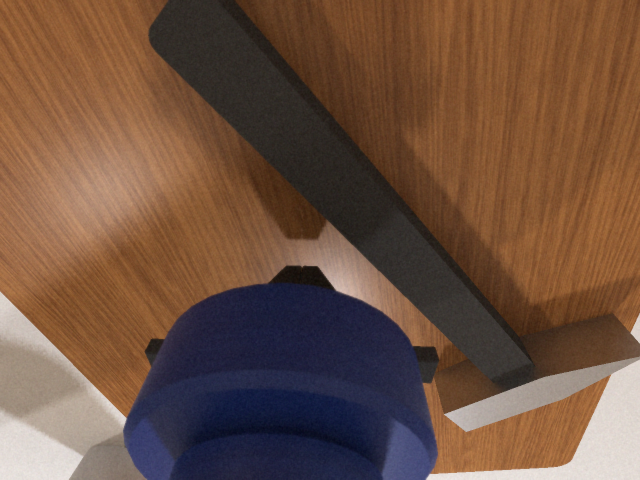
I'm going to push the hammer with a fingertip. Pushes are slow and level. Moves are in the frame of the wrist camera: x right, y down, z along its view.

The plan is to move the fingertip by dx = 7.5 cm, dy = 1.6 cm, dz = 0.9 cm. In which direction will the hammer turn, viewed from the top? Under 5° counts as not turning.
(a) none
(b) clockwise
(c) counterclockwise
b

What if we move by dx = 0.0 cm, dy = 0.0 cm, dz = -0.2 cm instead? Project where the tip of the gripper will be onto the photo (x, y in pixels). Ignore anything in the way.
[301, 269]

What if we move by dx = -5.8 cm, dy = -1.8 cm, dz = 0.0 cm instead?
[170, 228]

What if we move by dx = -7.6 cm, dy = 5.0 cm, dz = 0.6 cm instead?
[135, 378]
